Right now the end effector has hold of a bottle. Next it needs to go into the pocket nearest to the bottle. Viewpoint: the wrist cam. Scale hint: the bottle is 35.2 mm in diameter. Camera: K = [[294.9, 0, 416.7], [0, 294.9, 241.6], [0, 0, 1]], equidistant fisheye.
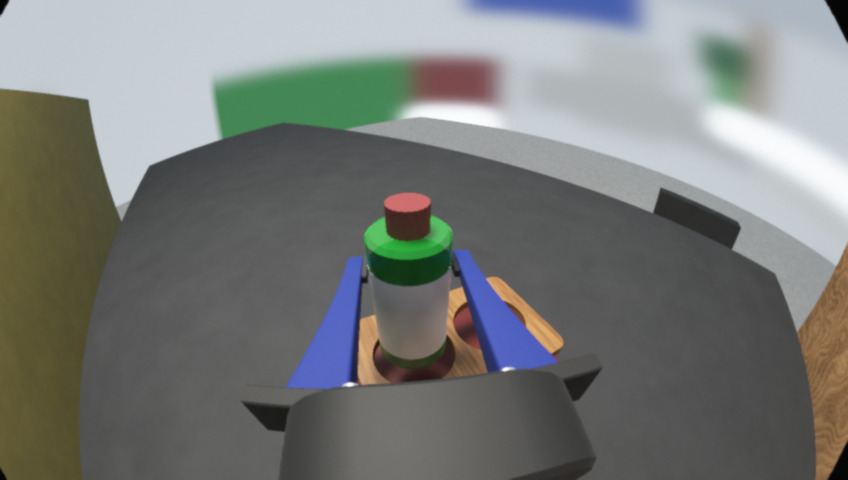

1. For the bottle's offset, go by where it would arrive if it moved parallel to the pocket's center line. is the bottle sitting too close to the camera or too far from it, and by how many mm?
too far from the camera, 4 mm

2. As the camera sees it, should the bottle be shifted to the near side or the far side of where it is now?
the near side
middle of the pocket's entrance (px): (413, 352)
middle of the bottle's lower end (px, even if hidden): (412, 344)
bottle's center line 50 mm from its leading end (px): (409, 272)
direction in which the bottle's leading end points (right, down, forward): [0.02, 0.85, 0.53]
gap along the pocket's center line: 2 mm
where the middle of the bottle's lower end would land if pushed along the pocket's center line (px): (412, 346)
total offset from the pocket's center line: 4 mm
